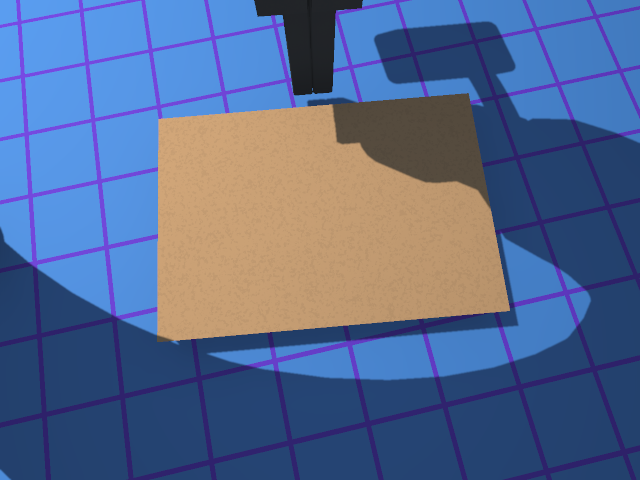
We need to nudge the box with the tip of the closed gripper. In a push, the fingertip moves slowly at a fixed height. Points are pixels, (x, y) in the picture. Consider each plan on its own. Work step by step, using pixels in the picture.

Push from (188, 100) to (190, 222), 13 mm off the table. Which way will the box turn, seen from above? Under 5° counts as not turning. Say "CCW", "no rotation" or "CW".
Center of mass: (323, 214)
Looking along the push, its line passes 81 mm right of the center of mass.
Pushing on the right turns it counterclockwise.
Answer: CCW

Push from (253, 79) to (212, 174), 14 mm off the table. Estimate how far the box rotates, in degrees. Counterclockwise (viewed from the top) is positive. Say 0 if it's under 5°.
Center of mass: (323, 214)
Looking along the push, its line passes 73 mm right of the center of mass.
Pushing on the right turns it counterclockwise.
Answer: 19

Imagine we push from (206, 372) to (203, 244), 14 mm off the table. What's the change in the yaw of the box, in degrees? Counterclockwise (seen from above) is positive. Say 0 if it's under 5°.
Center of mass: (323, 214)
Looking along the push, its line passes 73 mm left of the center of mass.
Pushing on the left turns it clockwise.
Answer: -22

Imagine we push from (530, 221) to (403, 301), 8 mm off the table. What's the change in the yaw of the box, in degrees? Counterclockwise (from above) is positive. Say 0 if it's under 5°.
Center of mass: (323, 214)
Looking along the push, its line passes 69 mm left of the center of mass.
Pushing on the left turns it clockwise.
Answer: -25

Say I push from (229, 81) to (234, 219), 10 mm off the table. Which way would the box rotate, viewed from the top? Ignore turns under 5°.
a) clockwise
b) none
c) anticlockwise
Center of mass: (323, 214)
Looking along the push, its line passes 55 mm right of the center of mass.
Pushing on the right turns it counterclockwise.
Answer: c
